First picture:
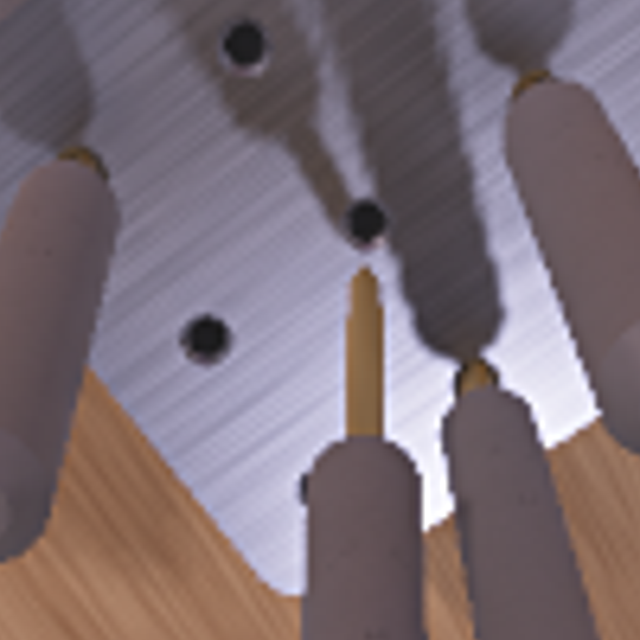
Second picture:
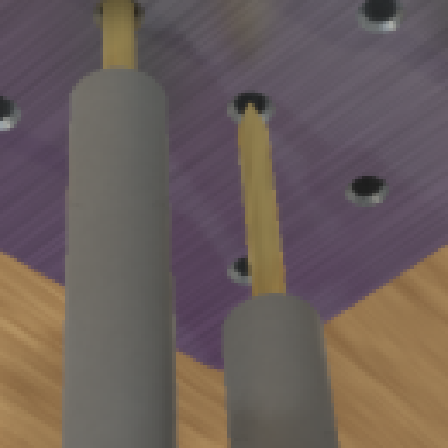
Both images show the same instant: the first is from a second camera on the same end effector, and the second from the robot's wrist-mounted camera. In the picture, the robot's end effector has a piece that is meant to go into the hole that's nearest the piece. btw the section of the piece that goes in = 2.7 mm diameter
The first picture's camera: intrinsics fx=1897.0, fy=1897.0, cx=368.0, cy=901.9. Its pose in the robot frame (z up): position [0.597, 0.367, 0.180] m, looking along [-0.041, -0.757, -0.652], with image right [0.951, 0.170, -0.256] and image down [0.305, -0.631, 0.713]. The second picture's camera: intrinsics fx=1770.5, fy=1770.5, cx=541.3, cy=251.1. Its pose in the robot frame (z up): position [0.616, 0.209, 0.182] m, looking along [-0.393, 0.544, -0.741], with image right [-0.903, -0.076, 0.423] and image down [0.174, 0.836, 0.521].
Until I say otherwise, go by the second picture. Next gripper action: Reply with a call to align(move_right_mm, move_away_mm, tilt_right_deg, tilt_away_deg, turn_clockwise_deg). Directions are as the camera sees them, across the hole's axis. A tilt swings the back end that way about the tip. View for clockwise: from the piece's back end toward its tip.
align(0.1, 2.5, -1, 10, 0)
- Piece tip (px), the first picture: (365, 265)
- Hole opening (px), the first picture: (367, 224)
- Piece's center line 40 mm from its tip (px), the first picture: (364, 560)
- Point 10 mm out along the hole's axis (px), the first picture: (371, 263)
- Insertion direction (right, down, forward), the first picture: [-0.04, -0.58, 0.81]
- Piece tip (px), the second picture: (250, 105)
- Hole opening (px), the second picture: (251, 109)
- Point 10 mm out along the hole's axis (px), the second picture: (256, 187)
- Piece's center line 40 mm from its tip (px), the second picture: (280, 411)
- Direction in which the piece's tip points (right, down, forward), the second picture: [-0.18, -0.62, 0.76]
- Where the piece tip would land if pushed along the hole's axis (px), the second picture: (249, 88)
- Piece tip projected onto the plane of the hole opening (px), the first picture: (364, 257)

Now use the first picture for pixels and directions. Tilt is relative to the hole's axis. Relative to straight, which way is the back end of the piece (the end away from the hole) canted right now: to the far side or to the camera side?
Far side

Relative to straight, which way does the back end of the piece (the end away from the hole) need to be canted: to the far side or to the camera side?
Camera side
